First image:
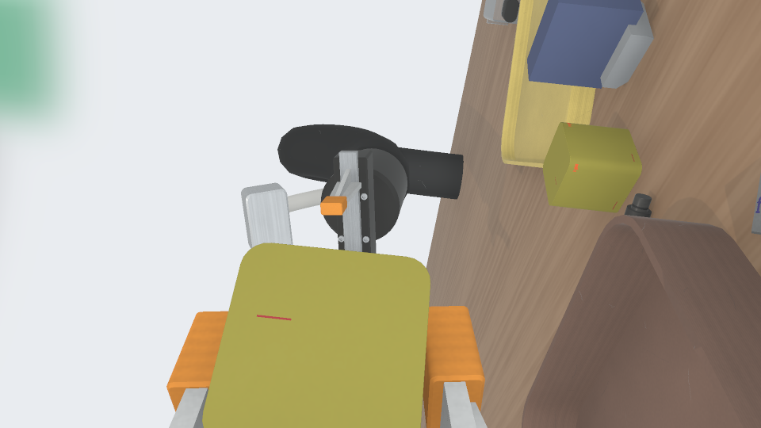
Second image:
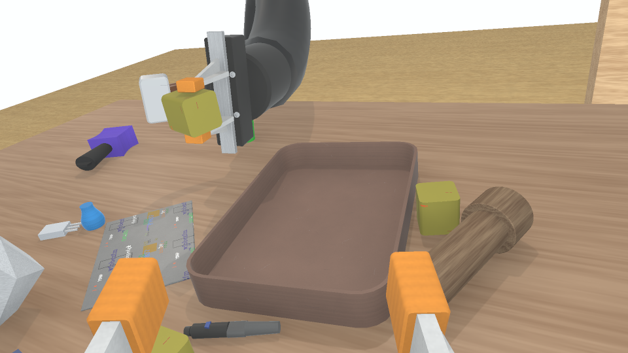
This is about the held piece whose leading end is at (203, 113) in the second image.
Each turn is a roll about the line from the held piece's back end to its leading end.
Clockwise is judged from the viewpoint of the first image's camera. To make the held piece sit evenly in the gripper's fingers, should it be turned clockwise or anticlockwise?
Anticlockwise
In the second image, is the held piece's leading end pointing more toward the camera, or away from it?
Toward
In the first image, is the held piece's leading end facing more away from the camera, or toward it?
Away
